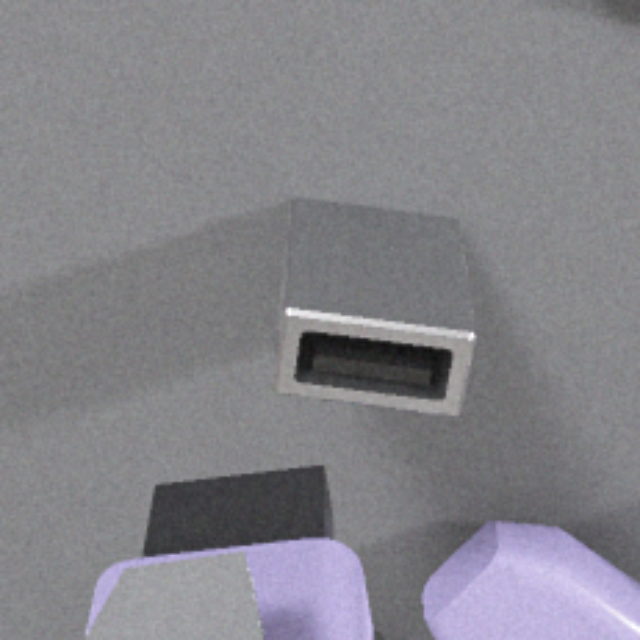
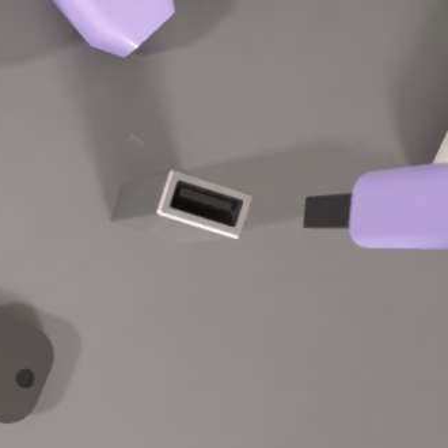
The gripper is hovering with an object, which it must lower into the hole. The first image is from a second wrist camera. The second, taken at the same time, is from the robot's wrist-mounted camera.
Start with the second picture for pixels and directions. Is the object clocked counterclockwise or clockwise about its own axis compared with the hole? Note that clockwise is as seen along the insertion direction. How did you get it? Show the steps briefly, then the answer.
Across its leading end, its midline runs from x=342, y=228 to x=345, y=196
Matched to the hole, that would run from x=338, y=227 to x=349, y=197
So it's rolled about 16° counterclockwise
Final answer: Counterclockwise
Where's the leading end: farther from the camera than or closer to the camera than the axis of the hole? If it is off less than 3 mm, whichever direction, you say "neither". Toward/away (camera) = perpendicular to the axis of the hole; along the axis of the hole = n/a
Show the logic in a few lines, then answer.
The second picture: leading end at x=343, y=212, hole at x=206, y=203
The first picture: leading end at x=244, y=500, hole at x=373, y=365
Let g be the gap along the axis, d the offset away from the second picture's camera, and s the offset downward in the second picture
s ≈ 4.3 mm
In the second picture it looks 17.3 mm out along the axis: 0.49 g + 0.87 d - 0.03 s = 17.3
In the first picture it looks -9.2 mm across the axis (right is positive): -0.97 d - 0.25 s = -9.2
Solving: g = 20.7 mm, d = 8.4 mm
Final answer: Farther
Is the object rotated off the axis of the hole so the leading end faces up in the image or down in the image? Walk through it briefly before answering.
Leading end at x=343, y=212
10 mm back along its center line: x=399, y=210
If it were straight, that would be at x=401, y=206
The difference has a component of 3.6 px down in the image
At about 7.78 px/mm, that's 3.6 / 7.78 = 0.5 mm
Its back end leans asin(0.5 / 10) = 3° that way, so its leading end points up in the image
Final answer: Up
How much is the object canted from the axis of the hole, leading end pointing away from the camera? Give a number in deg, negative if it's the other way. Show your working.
Leading end at x=343, y=212
10 mm back along its center line: x=399, y=210
If it were straight, that would be at x=401, y=206
The difference has a component of 1.6 px closer to the camera
At about 7.48 px/mm, that's 1.6 / 7.48 = 0.2 mm
Its back end leans asin(0.2 / 10) = 1° that way, so its leading end points farther from the camera
Final answer: +1
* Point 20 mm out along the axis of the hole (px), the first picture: x=376, y=517
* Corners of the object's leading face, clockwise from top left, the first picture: x=153, y=482, x=324, y=462, x=334, y=518, x=165, y=538
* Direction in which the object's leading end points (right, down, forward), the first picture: [0.03, -0.32, 0.95]
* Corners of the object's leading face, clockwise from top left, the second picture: x=304, y=196, x=385, y=197, x=382, y=228, x=301, y=228
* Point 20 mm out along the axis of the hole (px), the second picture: x=282, y=190
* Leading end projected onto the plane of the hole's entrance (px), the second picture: x=255, y=222
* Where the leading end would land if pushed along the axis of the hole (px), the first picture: x=258, y=345
